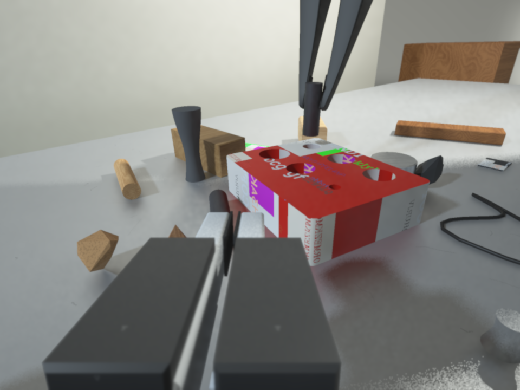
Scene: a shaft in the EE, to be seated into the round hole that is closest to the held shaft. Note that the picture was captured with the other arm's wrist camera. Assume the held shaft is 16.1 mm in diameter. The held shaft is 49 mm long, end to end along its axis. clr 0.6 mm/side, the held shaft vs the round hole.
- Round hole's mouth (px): (311, 146)
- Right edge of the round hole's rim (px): (320, 146)
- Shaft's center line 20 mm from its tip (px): (311, 114)
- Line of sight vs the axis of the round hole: 73°
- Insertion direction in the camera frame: [0.03, 0.89, 0.45]
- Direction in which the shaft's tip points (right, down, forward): [0.01, 0.89, 0.46]
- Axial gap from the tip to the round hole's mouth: 11.5 mm
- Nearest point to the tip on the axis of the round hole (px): (312, 134)
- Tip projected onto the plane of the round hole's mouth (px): (310, 145)
